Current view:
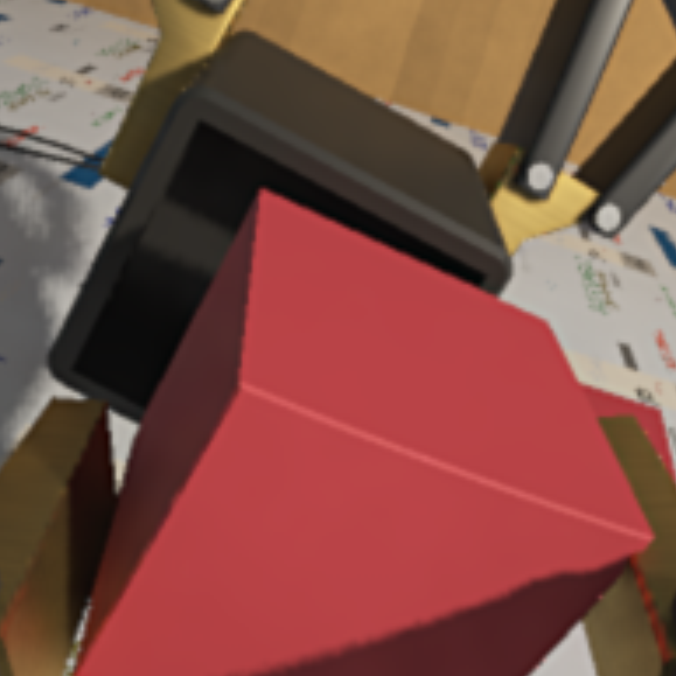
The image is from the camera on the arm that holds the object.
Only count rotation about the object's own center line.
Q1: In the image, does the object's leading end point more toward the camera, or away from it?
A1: away
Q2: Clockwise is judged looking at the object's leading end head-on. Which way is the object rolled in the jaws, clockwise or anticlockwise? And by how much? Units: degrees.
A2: 26 degrees anticlockwise
